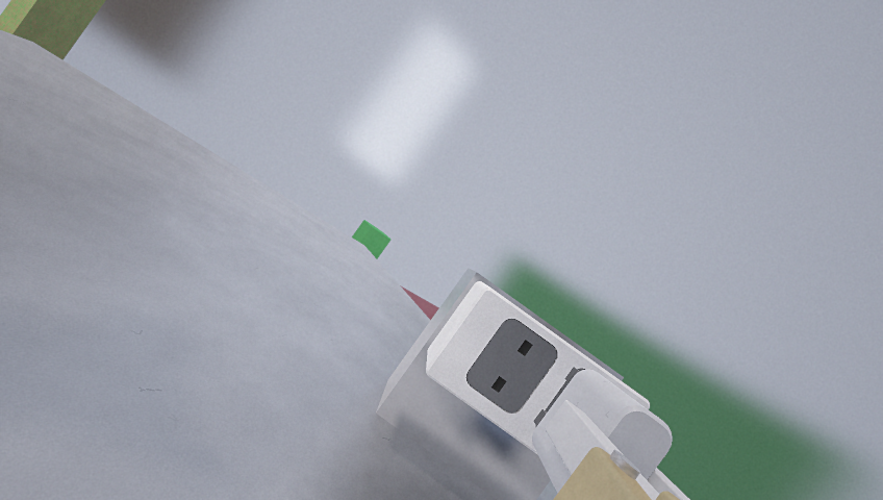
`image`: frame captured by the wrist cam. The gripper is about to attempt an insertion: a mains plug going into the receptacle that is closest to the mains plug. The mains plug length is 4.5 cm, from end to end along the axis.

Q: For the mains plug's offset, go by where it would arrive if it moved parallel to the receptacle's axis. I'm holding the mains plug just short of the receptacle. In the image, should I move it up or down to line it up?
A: up

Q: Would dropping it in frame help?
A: No

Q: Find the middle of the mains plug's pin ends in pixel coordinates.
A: (556, 396)

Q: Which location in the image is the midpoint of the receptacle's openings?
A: (512, 366)

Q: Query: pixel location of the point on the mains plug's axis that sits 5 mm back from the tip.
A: (561, 401)

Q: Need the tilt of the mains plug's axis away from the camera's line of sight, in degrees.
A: 31°

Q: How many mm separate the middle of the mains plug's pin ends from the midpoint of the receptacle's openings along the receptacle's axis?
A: 21.8 mm

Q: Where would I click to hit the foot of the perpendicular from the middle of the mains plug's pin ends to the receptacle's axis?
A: (524, 385)

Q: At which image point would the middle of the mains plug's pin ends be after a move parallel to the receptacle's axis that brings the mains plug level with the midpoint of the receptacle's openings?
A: (539, 375)
